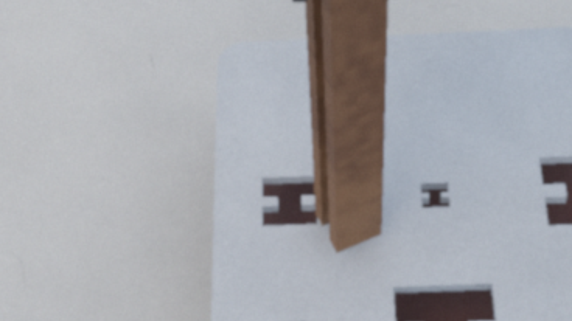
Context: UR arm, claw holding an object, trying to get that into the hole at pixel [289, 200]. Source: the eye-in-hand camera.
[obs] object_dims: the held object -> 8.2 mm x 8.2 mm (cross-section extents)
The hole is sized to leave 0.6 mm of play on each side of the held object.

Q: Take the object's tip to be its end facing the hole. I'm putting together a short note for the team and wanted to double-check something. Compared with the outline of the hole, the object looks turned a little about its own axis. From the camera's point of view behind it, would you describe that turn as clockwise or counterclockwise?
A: Counterclockwise
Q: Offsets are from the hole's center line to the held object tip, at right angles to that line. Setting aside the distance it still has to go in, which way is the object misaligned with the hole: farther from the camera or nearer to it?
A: Nearer
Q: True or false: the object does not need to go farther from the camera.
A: False
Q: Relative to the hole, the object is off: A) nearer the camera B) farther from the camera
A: A
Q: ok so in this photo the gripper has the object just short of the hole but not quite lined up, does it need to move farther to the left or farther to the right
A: farther to the left
